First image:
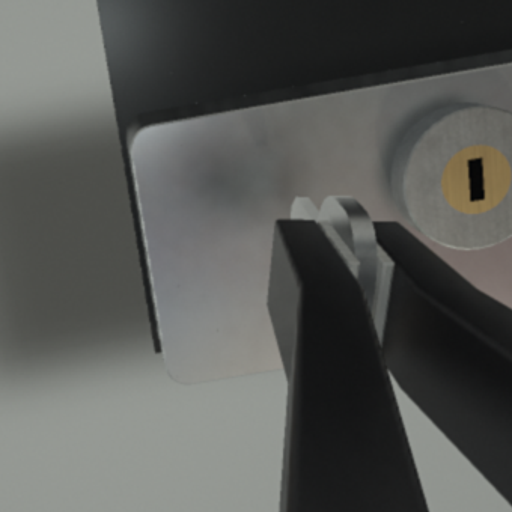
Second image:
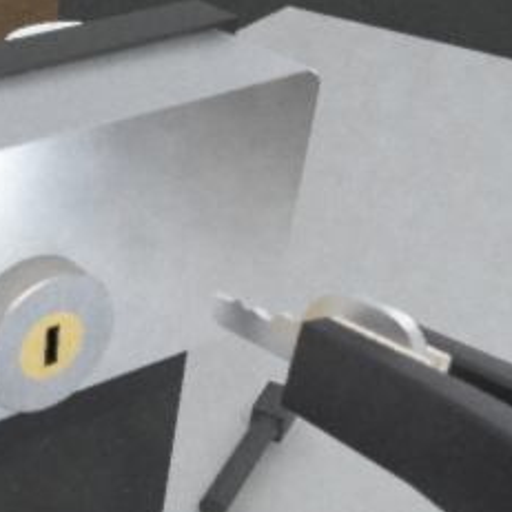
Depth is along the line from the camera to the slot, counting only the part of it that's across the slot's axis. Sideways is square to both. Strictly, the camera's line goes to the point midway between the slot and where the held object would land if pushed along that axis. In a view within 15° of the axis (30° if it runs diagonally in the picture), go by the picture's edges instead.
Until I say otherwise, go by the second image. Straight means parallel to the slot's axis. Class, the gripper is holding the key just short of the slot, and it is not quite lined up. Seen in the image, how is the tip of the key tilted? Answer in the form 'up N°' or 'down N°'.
down 5°
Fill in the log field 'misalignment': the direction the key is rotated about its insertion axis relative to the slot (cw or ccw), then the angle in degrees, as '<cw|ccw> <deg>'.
cw 11
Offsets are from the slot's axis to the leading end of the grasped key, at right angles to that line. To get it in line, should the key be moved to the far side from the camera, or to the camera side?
To the camera side, 27.0 mm.
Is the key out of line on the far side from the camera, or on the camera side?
On the far side from the camera, 27.0 mm.
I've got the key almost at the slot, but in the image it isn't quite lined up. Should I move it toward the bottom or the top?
bottom
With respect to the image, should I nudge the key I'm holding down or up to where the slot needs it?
down
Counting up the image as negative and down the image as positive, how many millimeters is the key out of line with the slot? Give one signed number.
-25.4 mm
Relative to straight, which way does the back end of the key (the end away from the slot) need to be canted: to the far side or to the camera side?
Far side
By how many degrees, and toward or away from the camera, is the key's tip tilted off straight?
3 degrees, away from the camera.
